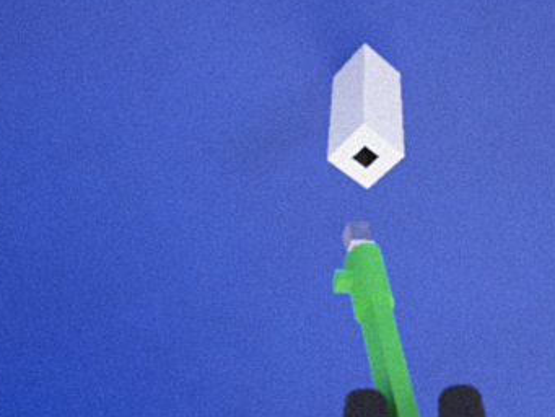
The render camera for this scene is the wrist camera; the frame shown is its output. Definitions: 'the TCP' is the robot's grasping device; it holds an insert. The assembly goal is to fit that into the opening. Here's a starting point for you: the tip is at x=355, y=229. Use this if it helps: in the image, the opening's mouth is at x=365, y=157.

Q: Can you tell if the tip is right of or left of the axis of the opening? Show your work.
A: Tip at x=355, y=229, opening at x=365, y=157
Gap along the axis ≈ 20.4 mm
Pushed straight in, it lands at x=357, y=157
Its miss has a component of 8.4 px left
Scale that way ≈ 5.23 px/mm
Offset = 8.4 / 5.23 = 1.6 mm
Answer: left
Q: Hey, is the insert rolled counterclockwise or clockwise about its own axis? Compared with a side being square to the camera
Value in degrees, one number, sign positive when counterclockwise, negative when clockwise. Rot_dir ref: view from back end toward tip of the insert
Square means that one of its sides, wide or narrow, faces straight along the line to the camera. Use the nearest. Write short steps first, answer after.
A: Across its tip, its midline runs from x=344, y=228 to x=365, y=229
Square to the camera, that would run from x=344, y=231 to x=366, y=226
So it's rolled about 22° clockwise
Answer: -22
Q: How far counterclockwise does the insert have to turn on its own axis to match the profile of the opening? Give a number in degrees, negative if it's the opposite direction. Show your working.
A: Across its tip, its midline runs from x=344, y=228 to x=365, y=229
Matched to the opening, that would run from x=347, y=224 to x=363, y=233
So it's rolled about 29° counterclockwise
Answer: -29
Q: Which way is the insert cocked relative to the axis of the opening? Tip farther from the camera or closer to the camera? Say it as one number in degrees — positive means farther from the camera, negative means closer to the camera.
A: -4
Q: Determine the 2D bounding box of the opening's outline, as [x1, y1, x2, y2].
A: [351, 144, 380, 169]
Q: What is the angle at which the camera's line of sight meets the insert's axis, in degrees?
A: 47°
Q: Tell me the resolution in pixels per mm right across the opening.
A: 5.2
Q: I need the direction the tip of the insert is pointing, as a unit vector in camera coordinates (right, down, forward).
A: [-0.15, -0.80, 0.58]
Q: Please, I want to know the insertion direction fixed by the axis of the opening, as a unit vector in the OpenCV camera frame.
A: [0.03, -0.76, 0.65]
